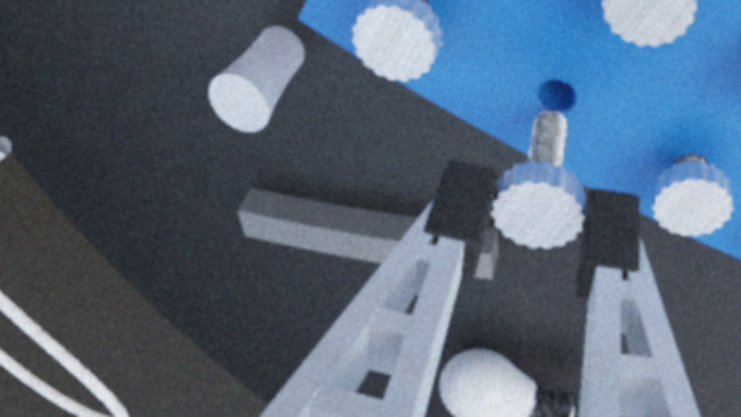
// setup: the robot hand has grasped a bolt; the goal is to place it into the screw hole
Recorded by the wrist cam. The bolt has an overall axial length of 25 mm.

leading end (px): (550, 122)
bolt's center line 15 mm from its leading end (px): (543, 175)
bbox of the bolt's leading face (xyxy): [534, 110, 566, 135]
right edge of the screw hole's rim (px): (574, 100)
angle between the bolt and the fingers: 4°
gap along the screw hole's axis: 2 mm
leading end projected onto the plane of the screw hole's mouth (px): (551, 115)
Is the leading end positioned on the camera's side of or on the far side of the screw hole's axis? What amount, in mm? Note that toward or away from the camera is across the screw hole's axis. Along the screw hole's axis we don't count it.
4 mm to the far side
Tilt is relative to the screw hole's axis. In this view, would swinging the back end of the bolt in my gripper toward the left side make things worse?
No
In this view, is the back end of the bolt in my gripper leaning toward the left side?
No
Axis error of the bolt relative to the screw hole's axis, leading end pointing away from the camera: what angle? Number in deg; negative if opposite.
1
